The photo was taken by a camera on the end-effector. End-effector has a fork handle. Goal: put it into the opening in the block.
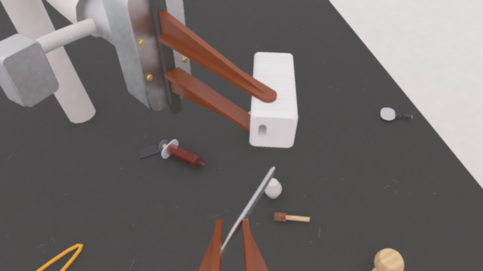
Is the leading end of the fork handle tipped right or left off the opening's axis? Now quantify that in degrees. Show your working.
Leading end at (273, 169)
50 mm back along its center line: (232, 234)
If it were straight, that would be at (274, 245)
The difference has a component of 42.2 px left
At about 1.93 px/mm, that's 42.2 / 1.93 = 21.9 mm
Its rear end leans asin(21.9 / 50) = 26° that way, so its leading end points right
=> right, 26°
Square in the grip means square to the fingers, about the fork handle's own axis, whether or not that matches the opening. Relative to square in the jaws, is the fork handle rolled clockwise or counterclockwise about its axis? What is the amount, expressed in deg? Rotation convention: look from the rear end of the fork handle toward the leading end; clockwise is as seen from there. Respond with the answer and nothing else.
0°
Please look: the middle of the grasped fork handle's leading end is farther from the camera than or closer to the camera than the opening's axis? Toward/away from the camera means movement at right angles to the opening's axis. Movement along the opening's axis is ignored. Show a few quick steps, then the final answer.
Leading end at (273, 169), opening at (262, 130)
Gap along the axis ≈ 28.3 mm
Pushed straight in, it lands at (273, 136)
Its miss has a component of 5.7 px farther from the camera
Scale that way ≈ 1.06 px/mm
Offset = 5.7 / 1.06 = 5.4 mm
=> farther
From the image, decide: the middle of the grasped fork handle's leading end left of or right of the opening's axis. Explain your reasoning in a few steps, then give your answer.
Leading end at (273, 169), opening at (262, 130)
Gap along the axis ≈ 28.3 mm
Pushed straight in, it lands at (273, 136)
Its miss has a component of 11.3 px right
Scale that way ≈ 1.5 px/mm
Offset = 11.3 / 1.5 = 7.5 mm
=> right
